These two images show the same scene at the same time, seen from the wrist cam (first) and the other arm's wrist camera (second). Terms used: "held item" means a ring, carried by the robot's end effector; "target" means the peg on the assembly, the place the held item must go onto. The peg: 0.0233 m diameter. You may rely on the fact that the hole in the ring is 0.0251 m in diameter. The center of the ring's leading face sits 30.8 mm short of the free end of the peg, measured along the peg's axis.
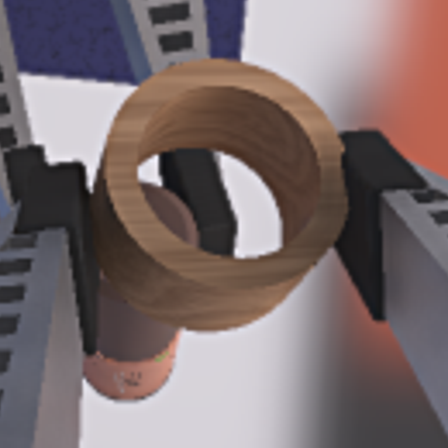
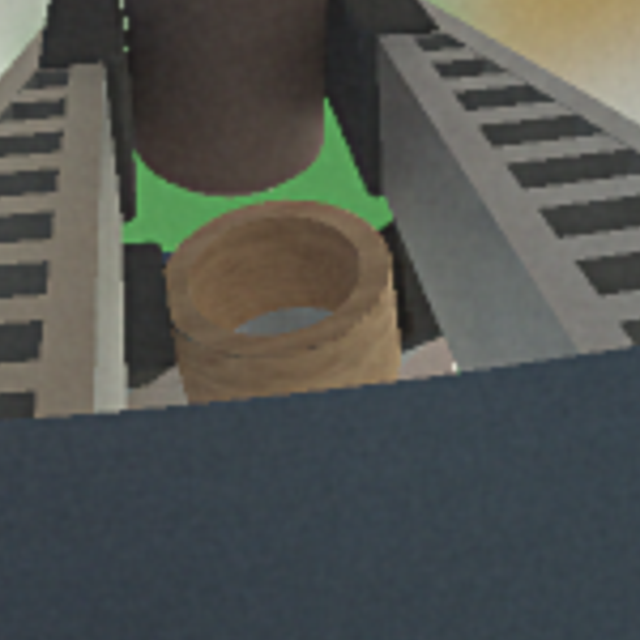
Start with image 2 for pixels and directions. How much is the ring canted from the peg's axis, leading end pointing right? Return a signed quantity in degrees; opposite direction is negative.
-8
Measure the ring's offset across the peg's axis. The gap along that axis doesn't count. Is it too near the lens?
No
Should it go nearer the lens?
Yes
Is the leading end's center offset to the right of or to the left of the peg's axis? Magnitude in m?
0.0057 m right
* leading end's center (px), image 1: [199, 223]
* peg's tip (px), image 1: [133, 236]
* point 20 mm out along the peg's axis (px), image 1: [136, 194]
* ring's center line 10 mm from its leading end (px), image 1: [214, 196]
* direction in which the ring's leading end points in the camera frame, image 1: [-0.22, 0.44, 0.87]
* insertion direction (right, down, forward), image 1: [-0.09, 0.41, 0.91]
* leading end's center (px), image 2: [273, 272]
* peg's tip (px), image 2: [229, 148]
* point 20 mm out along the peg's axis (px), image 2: [232, 269]
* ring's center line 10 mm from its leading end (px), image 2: [283, 321]
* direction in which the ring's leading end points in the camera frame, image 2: [-0.16, -0.84, -0.51]
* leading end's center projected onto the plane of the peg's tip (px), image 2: [273, 96]
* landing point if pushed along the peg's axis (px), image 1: [185, 284]
